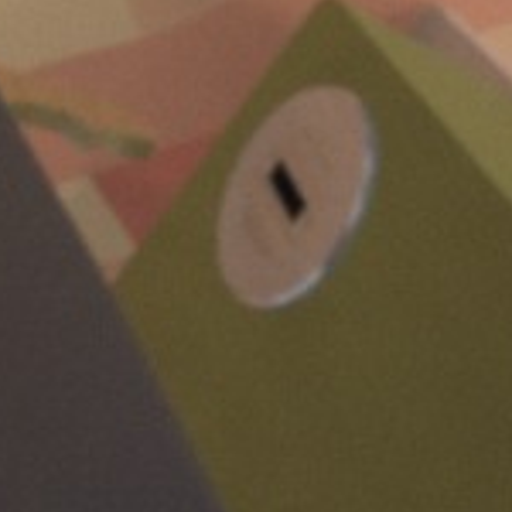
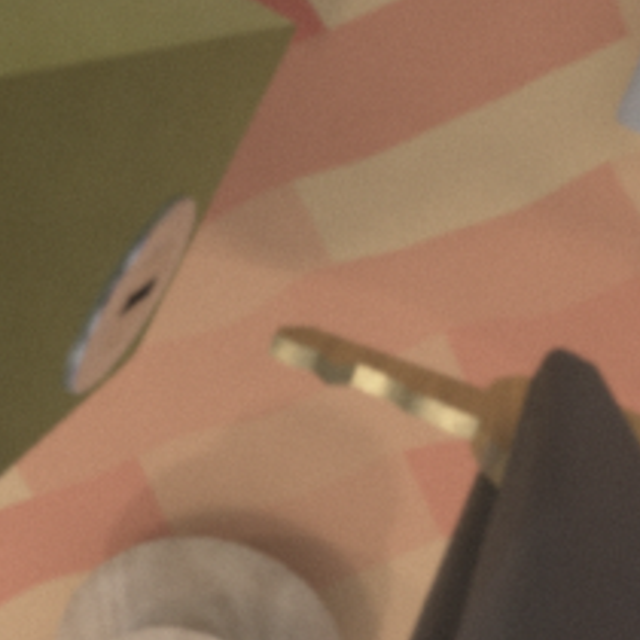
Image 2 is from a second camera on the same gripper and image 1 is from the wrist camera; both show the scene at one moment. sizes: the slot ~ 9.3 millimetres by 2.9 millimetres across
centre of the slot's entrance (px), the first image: (287, 190)
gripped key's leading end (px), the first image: (149, 145)
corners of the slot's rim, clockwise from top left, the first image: (281, 157), (308, 205), (292, 226), (266, 177)
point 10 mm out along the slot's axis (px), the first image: (208, 148)
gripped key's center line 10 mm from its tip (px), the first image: (62, 116)
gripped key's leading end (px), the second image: (274, 340)
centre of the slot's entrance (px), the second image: (138, 295)
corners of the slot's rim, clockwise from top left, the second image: (127, 297), (158, 274), (148, 294), (117, 319)
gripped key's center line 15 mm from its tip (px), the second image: (398, 385)
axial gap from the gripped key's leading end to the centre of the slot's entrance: 16 mm
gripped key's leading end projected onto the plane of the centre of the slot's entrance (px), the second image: (148, 275)
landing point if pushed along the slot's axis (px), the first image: (272, 210)

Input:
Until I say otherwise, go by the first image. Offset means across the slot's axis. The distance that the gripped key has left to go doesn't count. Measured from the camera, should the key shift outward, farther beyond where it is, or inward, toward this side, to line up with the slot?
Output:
Inward

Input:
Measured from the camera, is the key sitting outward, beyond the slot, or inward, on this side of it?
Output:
Outward
